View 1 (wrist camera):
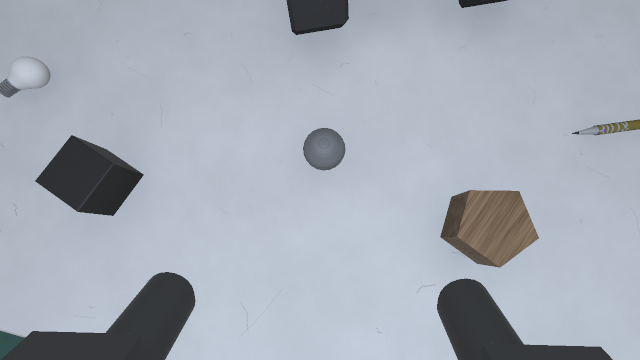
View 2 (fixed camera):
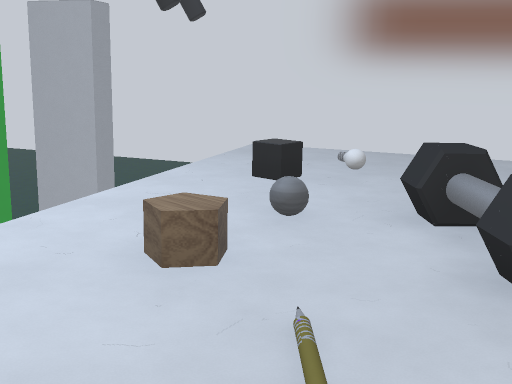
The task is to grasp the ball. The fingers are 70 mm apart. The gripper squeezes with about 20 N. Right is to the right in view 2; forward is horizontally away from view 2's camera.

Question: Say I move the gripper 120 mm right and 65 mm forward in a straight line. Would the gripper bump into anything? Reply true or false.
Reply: false
